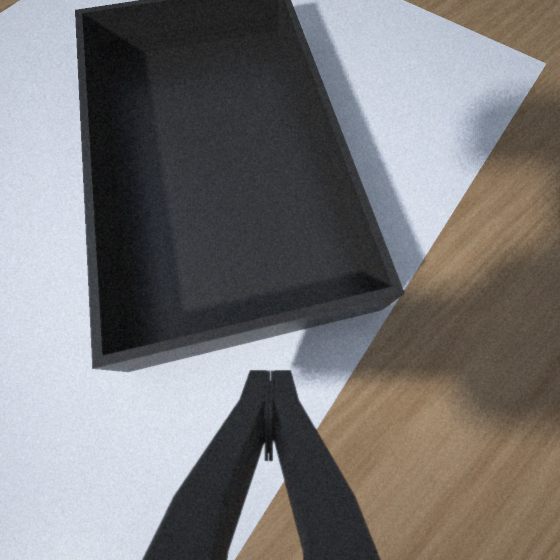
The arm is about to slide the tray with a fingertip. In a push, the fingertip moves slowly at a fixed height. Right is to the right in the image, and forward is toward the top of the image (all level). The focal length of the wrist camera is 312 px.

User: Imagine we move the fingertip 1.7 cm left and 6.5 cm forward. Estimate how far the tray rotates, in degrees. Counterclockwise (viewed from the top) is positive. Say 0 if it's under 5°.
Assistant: 0

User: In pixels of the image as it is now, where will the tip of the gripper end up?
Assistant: [235, 236]

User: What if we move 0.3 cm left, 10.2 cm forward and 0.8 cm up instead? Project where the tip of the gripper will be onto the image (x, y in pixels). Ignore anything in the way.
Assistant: [266, 158]

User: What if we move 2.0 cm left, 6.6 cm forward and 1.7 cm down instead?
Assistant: [232, 250]
